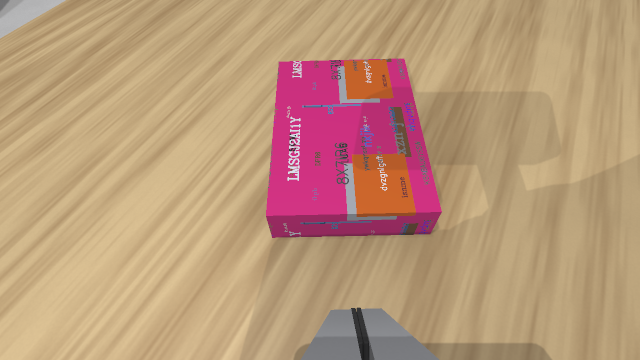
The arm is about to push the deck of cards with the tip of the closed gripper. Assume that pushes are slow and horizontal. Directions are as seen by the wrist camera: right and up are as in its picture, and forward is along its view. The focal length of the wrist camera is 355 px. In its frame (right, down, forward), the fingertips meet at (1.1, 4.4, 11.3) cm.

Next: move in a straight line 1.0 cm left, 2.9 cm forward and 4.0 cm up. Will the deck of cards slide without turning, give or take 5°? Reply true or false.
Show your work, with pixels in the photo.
The push goes from (356, 317) to (324, 188).
In the photo, it goes mostly up.
The center of mass is at (345, 137). Projected to the push's height, it's at (345, 142).
The push's line passes left of the center of mass.
Pushing up, left of the center of mass, turns it clockwise.
Answer: false

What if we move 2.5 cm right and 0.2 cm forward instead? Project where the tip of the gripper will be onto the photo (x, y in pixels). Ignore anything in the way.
(431, 314)

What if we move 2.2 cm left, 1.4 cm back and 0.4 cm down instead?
(282, 352)

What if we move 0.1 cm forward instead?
(355, 315)
